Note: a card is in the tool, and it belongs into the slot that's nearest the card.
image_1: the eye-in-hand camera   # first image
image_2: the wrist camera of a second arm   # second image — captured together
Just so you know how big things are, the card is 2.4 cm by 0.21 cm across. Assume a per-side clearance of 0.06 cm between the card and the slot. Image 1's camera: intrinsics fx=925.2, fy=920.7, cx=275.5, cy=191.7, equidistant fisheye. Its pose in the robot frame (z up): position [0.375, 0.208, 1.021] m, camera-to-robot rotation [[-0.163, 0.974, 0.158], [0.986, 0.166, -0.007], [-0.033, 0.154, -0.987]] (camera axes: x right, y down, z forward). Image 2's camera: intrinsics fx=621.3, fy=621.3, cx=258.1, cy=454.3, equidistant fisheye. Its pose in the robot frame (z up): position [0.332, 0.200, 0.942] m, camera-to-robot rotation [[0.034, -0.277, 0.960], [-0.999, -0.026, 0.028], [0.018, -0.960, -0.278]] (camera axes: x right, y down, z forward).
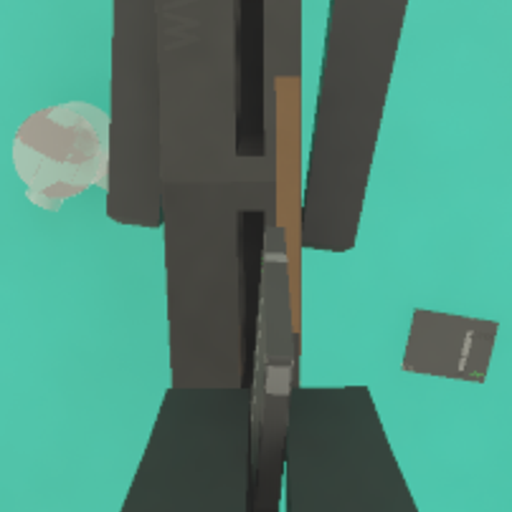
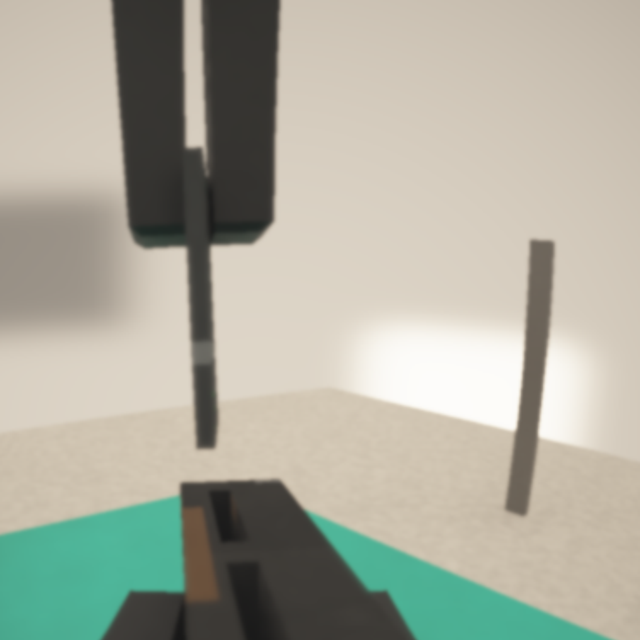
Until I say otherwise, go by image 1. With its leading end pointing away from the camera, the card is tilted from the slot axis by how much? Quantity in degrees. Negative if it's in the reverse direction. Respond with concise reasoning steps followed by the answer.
If it were straight, the card would be seen about 24° from end-on
It's seen about 24° from end-on
Its back end leans 24 - 24 = 0°
Answer: 0
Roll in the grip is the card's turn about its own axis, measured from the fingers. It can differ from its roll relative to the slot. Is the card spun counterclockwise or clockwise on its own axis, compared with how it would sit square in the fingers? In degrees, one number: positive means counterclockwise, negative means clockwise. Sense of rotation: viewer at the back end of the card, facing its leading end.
-5
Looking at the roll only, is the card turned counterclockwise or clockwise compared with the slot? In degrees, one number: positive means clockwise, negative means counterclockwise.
+5
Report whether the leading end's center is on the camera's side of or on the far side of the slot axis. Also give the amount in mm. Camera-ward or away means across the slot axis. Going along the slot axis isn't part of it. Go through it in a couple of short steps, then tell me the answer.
Image 1: leading end at (266, 329), slot at (252, 310)
Image 2: leading end at (209, 433), slot at (226, 512)
Let g be the gap along the axis, d the offset away from image 1's camera, and s the offset to the right in image 1
s ≈ 1.8 mm
In image 1 it looks 2.0 mm out along the axis: 0.38 g + 0.92 d - 0.02 s = 2.0
In image 2 it looks 9.7 mm out along the axis: 0.96 g + 0.26 d = 9.7
Solving: g = 10.7 mm, d = -2.2 mm
Answer: 2.2 mm to the camera's side
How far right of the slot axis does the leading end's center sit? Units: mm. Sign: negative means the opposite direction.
+1.8
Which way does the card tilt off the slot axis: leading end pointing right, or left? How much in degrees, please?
2° left
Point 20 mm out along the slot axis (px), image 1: (244, 384)
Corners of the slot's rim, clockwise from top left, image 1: (236, 210), (264, 210), (266, 401), (240, 401)
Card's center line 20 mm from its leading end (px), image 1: (267, 418)
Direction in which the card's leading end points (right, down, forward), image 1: [-0.01, -0.26, 0.96]
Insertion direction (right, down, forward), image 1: [0.02, -0.26, 0.97]
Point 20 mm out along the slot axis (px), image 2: (223, 357)
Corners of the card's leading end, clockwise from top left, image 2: (204, 422), (218, 421), (216, 449), (196, 450)
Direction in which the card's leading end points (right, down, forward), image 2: [0.04, 0.98, 0.18]
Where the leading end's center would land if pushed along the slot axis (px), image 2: (211, 517)
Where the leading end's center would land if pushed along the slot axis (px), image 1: (268, 294)
